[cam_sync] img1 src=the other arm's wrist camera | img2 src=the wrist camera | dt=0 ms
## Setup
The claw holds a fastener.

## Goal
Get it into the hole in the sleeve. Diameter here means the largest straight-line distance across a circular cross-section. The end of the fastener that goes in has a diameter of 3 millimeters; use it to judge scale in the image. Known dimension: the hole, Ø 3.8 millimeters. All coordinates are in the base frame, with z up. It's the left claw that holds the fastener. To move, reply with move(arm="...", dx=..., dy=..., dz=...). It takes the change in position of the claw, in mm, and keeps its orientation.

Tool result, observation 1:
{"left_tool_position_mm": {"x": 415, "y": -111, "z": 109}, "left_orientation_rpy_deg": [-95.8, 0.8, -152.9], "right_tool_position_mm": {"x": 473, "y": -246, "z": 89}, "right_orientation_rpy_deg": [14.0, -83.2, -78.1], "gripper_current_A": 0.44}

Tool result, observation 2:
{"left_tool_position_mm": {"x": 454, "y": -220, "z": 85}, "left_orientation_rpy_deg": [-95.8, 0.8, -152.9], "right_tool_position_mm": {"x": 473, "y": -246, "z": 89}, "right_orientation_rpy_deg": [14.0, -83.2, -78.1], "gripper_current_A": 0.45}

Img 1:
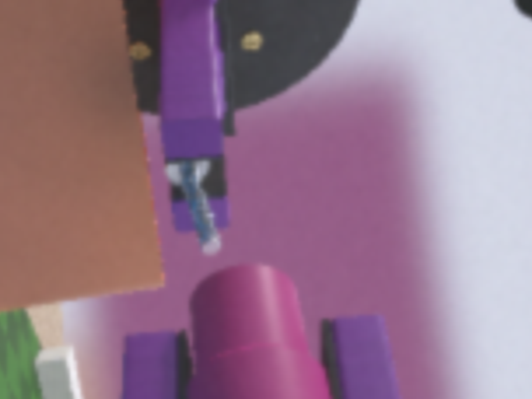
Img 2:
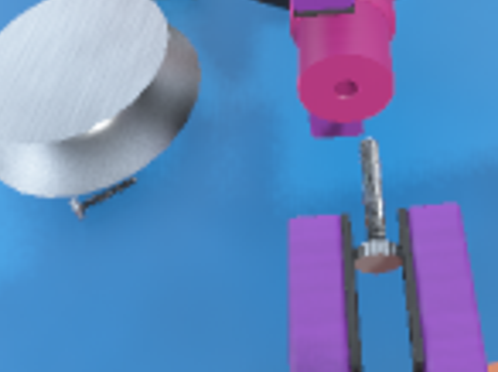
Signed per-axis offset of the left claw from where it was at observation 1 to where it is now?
{"x": 39, "y": -109, "z": -24}
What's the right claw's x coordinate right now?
473 mm
